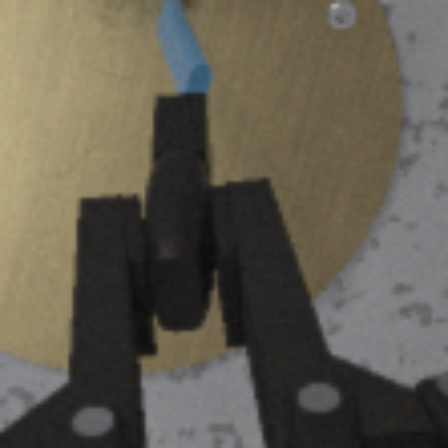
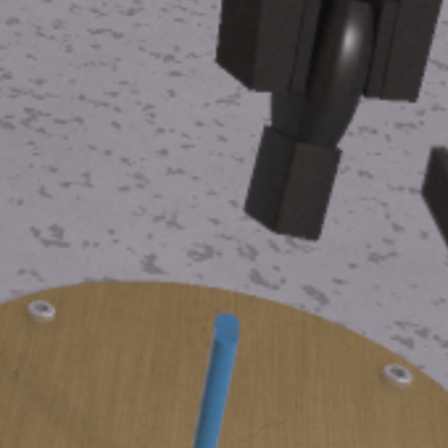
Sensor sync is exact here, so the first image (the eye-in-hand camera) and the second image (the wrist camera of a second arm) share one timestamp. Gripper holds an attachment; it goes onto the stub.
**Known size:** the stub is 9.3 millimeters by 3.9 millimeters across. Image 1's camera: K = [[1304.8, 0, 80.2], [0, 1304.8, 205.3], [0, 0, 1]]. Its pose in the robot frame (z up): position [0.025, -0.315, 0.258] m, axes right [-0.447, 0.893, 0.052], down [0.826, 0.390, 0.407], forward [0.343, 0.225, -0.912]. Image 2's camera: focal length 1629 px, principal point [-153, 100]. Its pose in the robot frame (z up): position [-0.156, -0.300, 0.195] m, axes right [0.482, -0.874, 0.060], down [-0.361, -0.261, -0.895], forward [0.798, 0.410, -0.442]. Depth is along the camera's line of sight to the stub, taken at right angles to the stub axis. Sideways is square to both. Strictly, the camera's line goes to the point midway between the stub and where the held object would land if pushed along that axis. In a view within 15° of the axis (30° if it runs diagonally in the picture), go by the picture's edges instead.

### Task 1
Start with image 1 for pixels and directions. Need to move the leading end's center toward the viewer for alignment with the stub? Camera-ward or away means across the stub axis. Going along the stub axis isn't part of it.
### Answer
No
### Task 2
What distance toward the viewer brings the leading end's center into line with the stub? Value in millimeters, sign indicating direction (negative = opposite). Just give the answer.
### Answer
-2.6
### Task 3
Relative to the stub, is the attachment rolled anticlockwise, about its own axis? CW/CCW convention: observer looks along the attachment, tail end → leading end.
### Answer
Yes
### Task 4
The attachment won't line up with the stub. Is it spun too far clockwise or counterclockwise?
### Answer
It's spun 18° too far counterclockwise.
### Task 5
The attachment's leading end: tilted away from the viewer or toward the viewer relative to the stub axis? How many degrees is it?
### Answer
Toward, 13 degrees
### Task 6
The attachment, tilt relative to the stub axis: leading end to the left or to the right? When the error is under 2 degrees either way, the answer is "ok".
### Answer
Right
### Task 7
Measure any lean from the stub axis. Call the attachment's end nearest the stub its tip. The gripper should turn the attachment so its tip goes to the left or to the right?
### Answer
So the tip goes to the left.
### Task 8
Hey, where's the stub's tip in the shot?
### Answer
[197, 89]
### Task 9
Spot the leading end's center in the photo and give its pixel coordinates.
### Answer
[184, 127]
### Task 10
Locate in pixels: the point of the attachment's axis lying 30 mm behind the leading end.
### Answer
[178, 257]
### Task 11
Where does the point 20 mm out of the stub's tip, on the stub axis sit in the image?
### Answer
[214, 130]
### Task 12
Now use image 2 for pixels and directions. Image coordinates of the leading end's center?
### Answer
[279, 226]
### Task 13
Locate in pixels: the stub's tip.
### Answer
[227, 328]
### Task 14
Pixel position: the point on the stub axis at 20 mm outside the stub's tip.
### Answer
[247, 224]
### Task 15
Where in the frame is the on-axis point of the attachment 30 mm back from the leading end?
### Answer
[326, 43]
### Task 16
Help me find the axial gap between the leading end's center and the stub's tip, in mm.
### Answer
20.5 mm
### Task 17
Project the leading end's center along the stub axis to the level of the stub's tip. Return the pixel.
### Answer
[257, 333]
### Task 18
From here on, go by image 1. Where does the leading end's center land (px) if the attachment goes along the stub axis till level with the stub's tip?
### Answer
[169, 85]
